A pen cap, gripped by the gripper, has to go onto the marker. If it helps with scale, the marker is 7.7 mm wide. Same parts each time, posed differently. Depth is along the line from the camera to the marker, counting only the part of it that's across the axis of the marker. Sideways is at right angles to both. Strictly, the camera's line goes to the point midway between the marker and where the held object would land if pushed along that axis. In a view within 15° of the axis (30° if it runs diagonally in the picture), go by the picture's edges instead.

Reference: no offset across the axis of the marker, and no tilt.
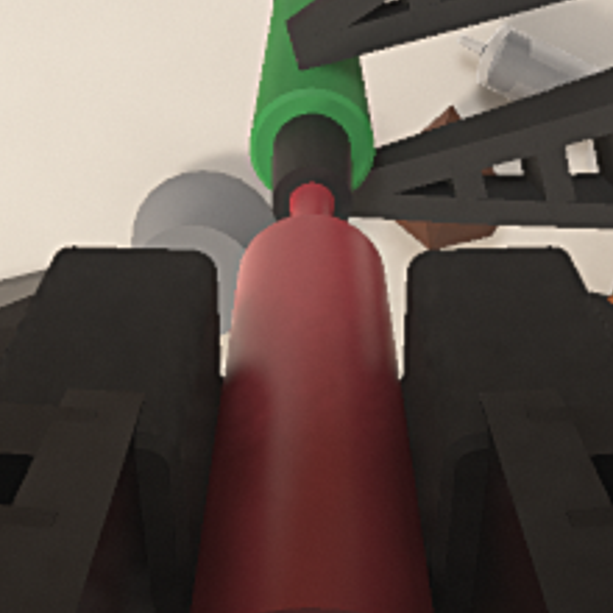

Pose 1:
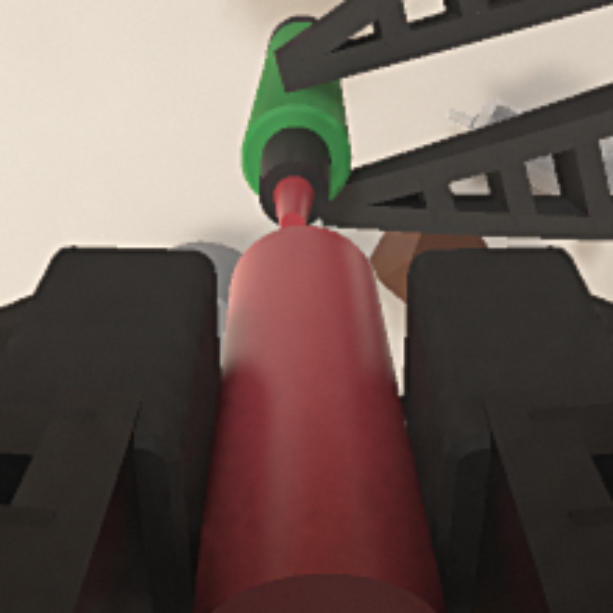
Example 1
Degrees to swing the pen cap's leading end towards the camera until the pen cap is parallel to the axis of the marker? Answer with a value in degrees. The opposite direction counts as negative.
-2
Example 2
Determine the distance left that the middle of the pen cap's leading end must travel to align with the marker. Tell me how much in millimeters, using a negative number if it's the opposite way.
1.1
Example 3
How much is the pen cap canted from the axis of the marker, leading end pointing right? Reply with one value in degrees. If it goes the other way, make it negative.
-2
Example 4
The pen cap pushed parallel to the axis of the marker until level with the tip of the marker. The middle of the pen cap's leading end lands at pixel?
[305, 217]

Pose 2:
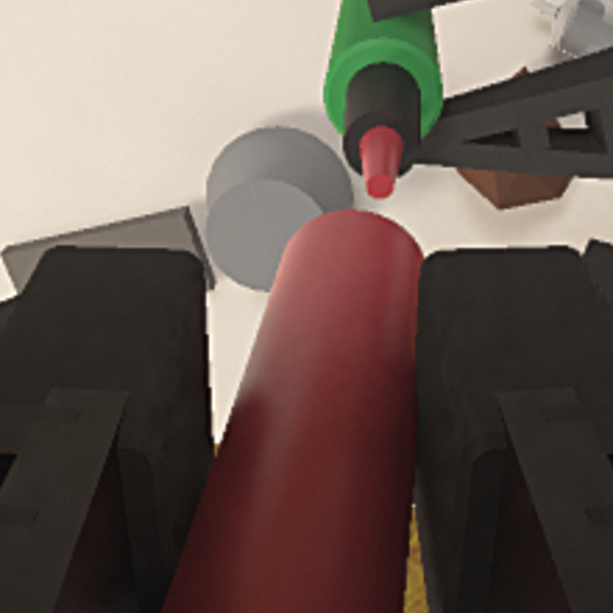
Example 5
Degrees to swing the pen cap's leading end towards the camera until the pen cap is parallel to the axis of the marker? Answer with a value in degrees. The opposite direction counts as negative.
0
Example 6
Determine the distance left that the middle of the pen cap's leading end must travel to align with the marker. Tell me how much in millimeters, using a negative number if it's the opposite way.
-1.5
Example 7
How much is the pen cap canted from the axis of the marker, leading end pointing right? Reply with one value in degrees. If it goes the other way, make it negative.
3
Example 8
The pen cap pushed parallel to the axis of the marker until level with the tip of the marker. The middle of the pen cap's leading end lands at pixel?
[359, 207]

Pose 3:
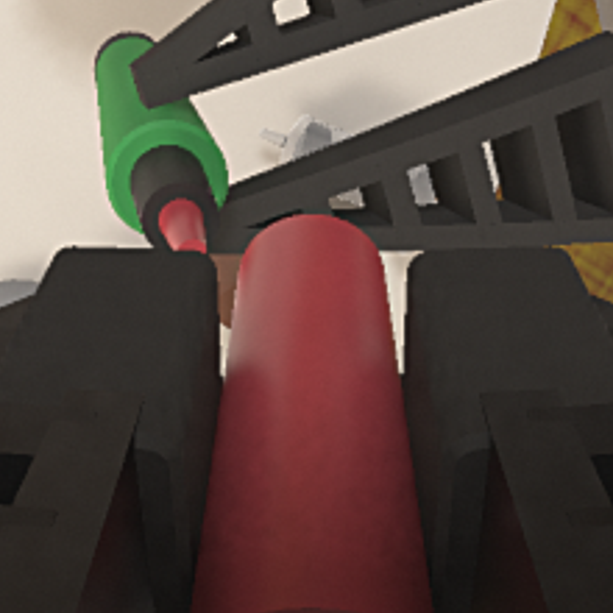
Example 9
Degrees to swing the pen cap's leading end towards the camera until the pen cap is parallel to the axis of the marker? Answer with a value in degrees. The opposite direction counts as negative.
-1
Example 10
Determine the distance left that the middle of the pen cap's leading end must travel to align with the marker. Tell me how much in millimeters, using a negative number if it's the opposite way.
7.2
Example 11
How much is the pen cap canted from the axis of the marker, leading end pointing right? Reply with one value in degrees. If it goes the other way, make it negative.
15
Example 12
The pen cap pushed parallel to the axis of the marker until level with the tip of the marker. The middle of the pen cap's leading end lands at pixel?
[290, 246]

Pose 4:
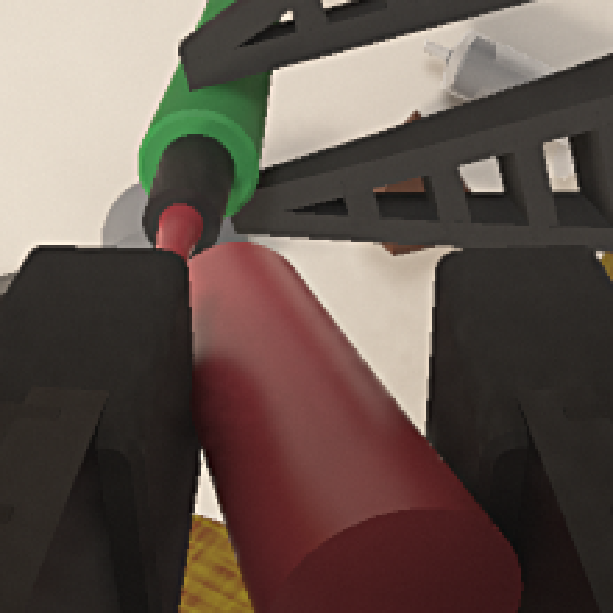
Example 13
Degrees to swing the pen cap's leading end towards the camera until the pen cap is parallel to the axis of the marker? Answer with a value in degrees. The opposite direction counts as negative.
12
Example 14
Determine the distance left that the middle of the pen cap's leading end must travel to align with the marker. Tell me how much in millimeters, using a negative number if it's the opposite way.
5.7
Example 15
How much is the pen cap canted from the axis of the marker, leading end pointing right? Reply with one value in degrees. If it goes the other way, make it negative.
-11
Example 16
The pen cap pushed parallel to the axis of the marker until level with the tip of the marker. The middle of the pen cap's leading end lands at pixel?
[242, 267]

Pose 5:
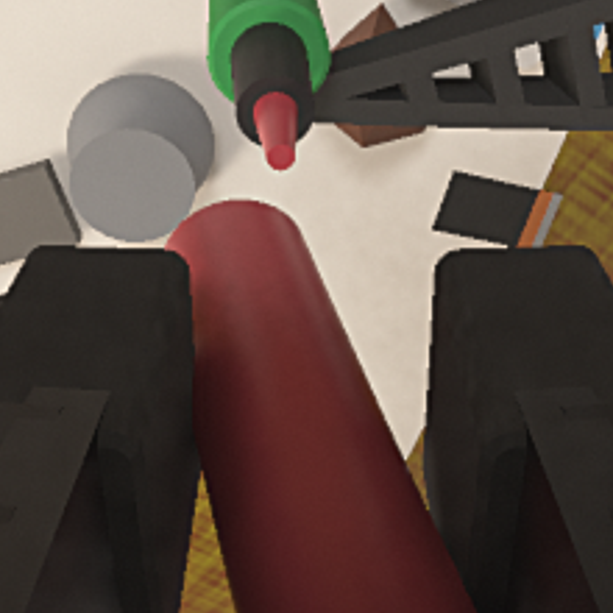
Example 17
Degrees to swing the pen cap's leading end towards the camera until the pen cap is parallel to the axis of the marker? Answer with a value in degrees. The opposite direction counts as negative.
-1
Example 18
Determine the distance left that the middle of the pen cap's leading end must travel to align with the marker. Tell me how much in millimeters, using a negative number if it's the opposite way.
-4.1
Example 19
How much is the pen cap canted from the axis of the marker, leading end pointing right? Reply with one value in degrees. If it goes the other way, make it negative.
-9
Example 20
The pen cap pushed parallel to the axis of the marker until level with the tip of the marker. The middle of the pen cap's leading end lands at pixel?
[232, 197]

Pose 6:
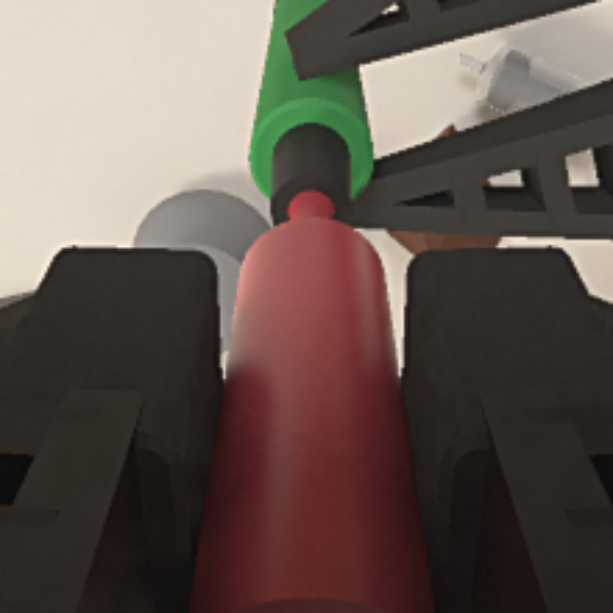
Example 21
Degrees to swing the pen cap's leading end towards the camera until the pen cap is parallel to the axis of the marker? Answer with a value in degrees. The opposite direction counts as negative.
0
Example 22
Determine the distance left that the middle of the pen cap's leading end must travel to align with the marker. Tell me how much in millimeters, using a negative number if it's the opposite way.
0.1
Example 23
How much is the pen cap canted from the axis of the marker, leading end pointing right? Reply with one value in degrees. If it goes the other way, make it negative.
0
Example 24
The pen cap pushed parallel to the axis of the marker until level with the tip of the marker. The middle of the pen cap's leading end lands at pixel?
[312, 254]

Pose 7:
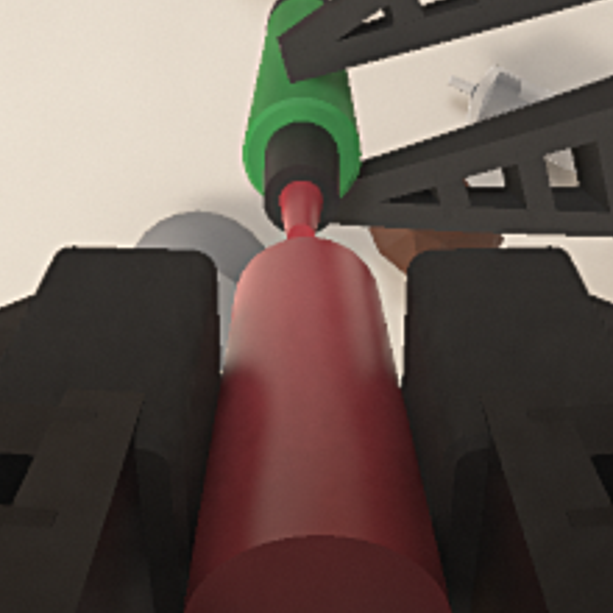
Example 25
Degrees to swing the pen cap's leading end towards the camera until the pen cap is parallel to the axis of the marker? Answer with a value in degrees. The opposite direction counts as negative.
5
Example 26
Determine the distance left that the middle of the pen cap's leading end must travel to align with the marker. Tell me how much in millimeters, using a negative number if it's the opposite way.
0.5
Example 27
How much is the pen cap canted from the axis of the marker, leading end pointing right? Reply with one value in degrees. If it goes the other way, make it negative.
0
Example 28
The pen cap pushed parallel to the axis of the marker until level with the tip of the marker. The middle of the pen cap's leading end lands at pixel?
[307, 250]
